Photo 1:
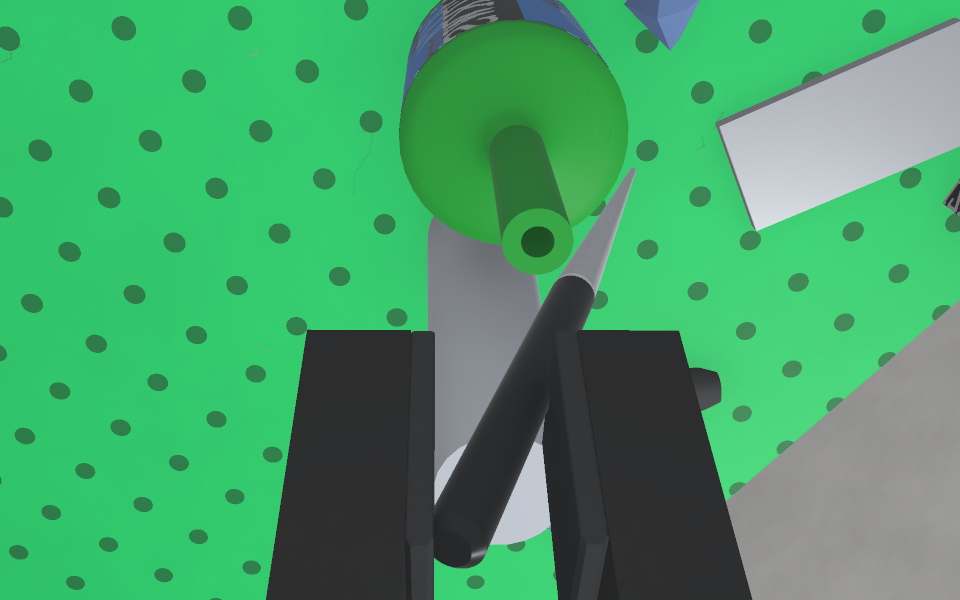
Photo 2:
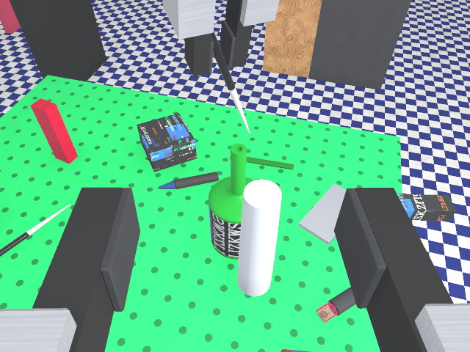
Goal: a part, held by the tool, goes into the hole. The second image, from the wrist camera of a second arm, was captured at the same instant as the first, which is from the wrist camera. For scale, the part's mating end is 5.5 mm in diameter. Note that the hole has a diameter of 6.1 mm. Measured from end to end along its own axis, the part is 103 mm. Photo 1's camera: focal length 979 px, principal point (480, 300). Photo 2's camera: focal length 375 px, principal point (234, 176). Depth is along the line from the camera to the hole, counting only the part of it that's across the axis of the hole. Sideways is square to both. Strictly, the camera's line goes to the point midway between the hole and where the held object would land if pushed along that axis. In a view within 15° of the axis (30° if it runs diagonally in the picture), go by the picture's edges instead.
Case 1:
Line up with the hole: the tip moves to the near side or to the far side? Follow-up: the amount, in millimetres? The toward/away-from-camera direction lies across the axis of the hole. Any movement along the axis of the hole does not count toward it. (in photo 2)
19 mm to the near side
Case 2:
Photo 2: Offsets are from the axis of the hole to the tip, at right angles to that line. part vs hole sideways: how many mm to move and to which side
8 mm, left
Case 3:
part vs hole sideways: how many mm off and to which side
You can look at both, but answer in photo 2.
8 mm, right
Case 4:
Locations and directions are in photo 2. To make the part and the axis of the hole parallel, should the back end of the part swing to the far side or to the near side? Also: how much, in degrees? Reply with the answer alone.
9° to the far side
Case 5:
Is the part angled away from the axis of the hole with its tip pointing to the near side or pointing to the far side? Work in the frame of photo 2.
far side
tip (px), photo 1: (632, 170)
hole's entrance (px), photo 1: (537, 242)
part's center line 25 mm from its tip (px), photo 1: (608, 221)
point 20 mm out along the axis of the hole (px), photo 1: (548, 290)
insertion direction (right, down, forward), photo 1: [-0.04, -0.44, 0.90]
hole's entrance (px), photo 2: (238, 148)
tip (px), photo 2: (249, 132)
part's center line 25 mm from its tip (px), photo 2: (241, 112)
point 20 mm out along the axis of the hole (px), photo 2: (239, 129)
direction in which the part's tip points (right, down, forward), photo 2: [0.28, 0.54, 0.79]
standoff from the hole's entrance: 0 mm
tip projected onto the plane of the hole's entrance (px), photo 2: (249, 133)
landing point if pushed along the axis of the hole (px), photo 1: (632, 170)
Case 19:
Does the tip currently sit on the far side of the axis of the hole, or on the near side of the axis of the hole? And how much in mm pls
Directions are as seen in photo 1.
6 mm to the near side
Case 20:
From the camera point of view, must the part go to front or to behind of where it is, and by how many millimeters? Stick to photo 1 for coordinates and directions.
To behind, 6 mm
